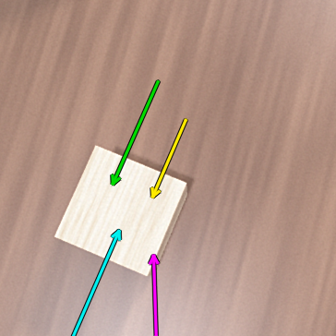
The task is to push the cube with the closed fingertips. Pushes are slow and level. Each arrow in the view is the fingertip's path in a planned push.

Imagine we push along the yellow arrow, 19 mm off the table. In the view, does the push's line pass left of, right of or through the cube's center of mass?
Right of it

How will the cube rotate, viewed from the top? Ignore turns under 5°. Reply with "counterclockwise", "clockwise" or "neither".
clockwise
